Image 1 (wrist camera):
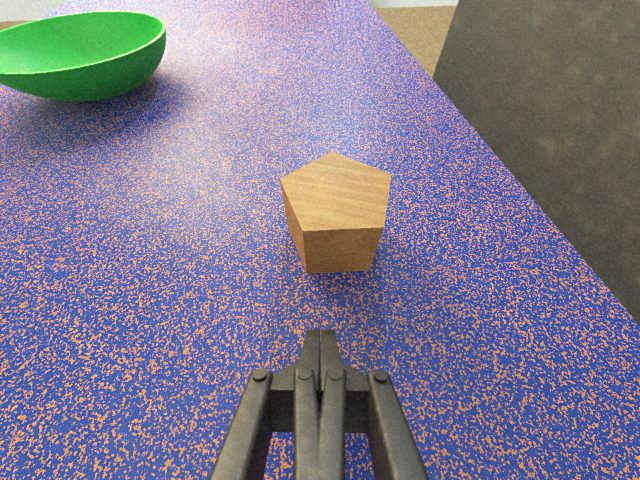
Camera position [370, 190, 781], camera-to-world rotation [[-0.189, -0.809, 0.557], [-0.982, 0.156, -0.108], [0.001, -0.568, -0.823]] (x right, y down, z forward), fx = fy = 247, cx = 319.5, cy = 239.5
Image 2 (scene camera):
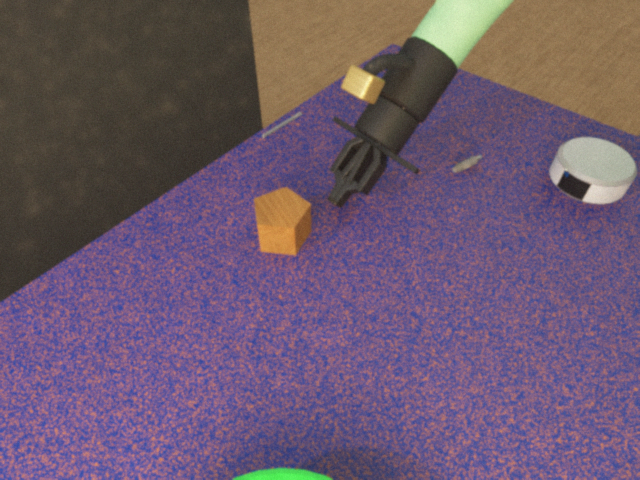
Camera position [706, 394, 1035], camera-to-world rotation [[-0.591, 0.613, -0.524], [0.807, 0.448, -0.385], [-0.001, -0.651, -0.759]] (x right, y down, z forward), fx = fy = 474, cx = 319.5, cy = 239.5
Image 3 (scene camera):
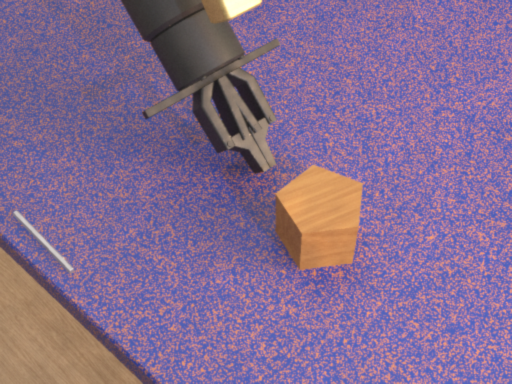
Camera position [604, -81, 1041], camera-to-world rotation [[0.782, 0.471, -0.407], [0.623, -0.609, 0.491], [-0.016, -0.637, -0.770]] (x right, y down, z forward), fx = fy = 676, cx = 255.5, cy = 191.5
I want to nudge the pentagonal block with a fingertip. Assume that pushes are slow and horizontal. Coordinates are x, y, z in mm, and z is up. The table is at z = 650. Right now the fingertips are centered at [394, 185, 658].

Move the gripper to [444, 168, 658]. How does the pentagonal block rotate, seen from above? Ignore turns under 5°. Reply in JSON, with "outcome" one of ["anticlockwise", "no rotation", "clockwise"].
{"outcome": "no rotation"}

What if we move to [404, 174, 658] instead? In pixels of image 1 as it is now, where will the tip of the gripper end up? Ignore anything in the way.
[336, 321]
